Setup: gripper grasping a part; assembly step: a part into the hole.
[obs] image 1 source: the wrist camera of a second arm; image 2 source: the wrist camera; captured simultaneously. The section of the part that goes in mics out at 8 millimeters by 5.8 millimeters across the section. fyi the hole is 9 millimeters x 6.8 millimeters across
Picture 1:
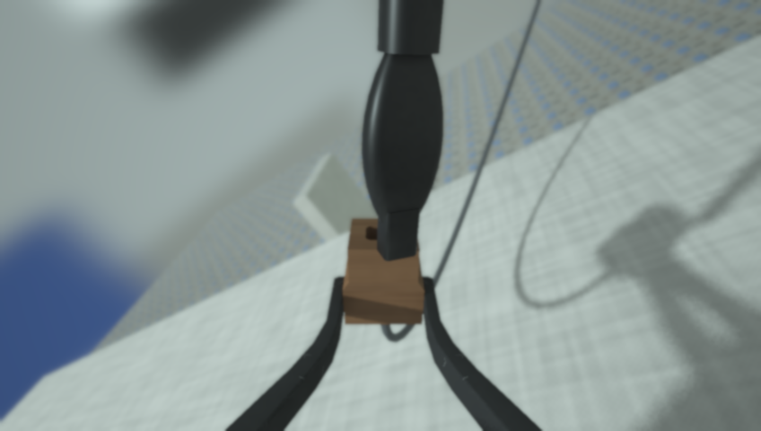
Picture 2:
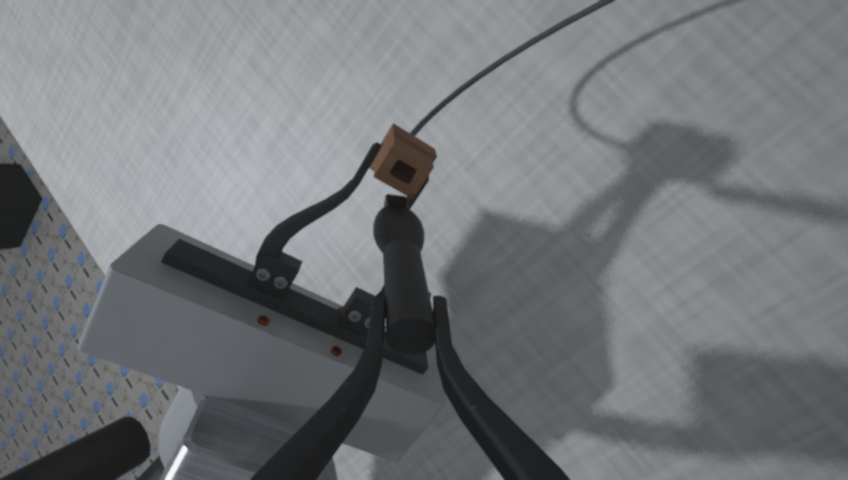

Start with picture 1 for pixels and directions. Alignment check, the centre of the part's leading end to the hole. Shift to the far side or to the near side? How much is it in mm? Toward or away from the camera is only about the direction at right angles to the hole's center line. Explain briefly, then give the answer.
Picture 1: tip at (396, 252), hole at (383, 232)
Picture 2: tip at (395, 201), hole at (403, 172)
Let g be the gap along the axis, d the offset away from picture 1's camera, and s the offset to the right in picture 1
s ≈ 3.2 mm
In picture 1 it looks -4.4 mm out along the axis: 0.85 g + 0.53 d - 0.01 s = -4.4
In picture 2 it looks 10.9 mm out along the axis: 0.33 g - 0.78 d + 0.54 s = 10.9
Solving: g = 1.7 mm, d = -11.0 mm
=> 11.0 mm to the far side
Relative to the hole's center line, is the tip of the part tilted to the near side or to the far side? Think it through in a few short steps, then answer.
Tip at (396, 252)
30 mm back along its center line: (404, 119)
If it were straight, that would be at (399, 120)
The difference has a component of 1.8 px to the far side
At about 1.45 px/mm, that's 1.8 / 1.45 = 1.2 mm
Its back end leans asin(1.2 / 30) = 2° that way, so its tip points to the near side
=> near side
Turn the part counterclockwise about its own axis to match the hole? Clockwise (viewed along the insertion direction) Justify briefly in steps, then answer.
Across its tip, its midline runs from (380, 255) to (412, 249)
Matched to the hole, that would run from (378, 252) to (414, 253)
So it's rolled about 22° counterclockwise
=> no
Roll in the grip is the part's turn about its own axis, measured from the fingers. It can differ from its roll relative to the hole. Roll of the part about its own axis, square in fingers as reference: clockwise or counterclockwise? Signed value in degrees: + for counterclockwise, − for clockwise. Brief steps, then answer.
Across its tip, its midline runs from (380, 255) to (412, 249)
Square in the fingers, that would run from (381, 257) to (411, 248)
So it's rolled about 9° clockwise
=> -9
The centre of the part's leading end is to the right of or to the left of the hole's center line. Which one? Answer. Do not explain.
right
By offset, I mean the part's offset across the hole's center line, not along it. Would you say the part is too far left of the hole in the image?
No
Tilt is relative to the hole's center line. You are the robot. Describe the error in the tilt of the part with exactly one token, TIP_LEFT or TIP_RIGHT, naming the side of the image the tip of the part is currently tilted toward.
TIP_LEFT
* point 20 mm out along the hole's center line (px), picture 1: (383, 158)
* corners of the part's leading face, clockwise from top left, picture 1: (375, 249), (407, 243), (418, 255), (385, 262)
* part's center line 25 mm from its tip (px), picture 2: (398, 230)
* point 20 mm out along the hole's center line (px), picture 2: (404, 192)
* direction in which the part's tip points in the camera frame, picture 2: [-0.11, -0.44, 0.89]
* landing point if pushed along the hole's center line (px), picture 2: (395, 200)
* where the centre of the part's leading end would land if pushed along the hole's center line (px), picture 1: (396, 258)
